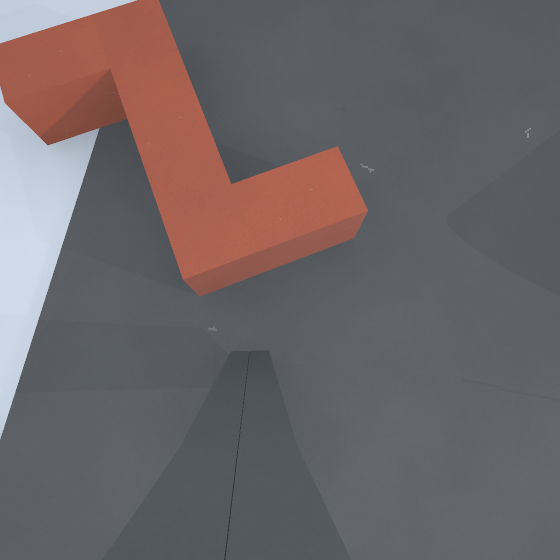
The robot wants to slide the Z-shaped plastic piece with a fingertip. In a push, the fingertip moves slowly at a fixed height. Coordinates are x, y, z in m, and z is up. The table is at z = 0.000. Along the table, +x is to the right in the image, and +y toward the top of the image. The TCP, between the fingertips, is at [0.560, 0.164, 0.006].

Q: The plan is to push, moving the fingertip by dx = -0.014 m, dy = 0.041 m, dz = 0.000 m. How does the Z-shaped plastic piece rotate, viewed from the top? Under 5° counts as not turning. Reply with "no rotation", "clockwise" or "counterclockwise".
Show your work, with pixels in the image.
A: The push goes from [251, 369] to [212, 248].
In the image, it goes mostly up.
The center of mass is at [178, 145]. Projected to the push's height, it's at [182, 155].
The push's line passes through the center of mass.
Pushing up, through the center of mass, slides it with almost no turn.
Answer: no rotation
